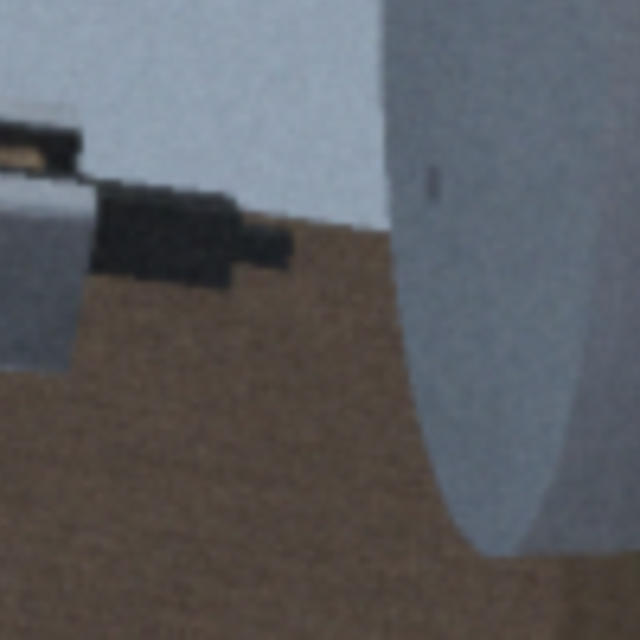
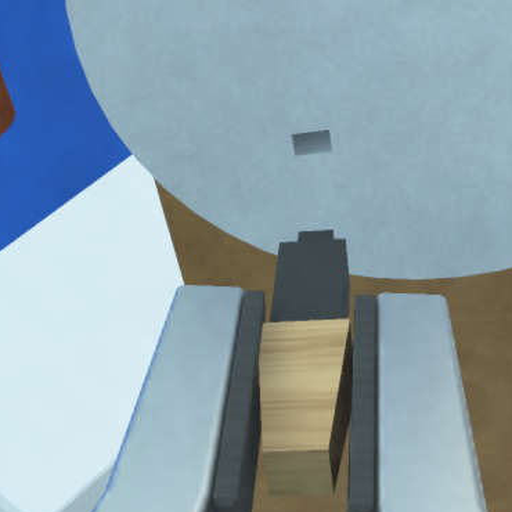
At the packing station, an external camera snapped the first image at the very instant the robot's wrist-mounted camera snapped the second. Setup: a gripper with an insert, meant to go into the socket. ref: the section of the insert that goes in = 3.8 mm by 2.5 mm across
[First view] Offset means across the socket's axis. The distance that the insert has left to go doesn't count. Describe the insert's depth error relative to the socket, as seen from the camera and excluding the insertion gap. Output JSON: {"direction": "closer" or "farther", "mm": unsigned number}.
{"direction": "farther", "mm": 1.2}
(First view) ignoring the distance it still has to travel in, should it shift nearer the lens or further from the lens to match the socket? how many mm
nearer the lens, 1.2 mm
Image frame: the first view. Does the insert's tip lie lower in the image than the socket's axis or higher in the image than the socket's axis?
Lower
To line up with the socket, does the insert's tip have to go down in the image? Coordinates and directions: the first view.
No
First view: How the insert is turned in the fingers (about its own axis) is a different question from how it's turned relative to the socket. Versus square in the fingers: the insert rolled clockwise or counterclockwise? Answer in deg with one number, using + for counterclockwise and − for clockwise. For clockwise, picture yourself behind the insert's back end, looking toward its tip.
+6.4
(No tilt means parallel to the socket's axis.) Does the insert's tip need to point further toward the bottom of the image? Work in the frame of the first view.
No
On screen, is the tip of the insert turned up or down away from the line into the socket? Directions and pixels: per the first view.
down
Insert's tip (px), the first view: [290, 250]
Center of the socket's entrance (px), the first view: [431, 184]
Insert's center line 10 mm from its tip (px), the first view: [162, 234]
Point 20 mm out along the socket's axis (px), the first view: [177, 187]
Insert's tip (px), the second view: [316, 239]
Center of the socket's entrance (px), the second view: [312, 143]
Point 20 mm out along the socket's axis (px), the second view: [314, 260]
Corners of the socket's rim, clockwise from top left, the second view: [291, 134], [329, 129], [332, 151], [295, 156]
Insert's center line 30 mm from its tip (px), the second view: [302, 426]
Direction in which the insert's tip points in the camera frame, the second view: [0.08, -0.61, 0.79]
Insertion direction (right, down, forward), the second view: [0.02, -0.70, 0.72]
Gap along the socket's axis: 11.0 mm
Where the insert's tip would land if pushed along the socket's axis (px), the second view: [315, 177]
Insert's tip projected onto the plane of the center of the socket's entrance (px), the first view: [429, 247]
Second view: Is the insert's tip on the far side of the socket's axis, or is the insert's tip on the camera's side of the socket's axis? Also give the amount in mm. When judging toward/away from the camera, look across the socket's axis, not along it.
Far side, 4.9 mm
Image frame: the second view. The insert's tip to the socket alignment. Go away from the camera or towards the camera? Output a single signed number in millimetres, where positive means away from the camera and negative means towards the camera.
-4.9
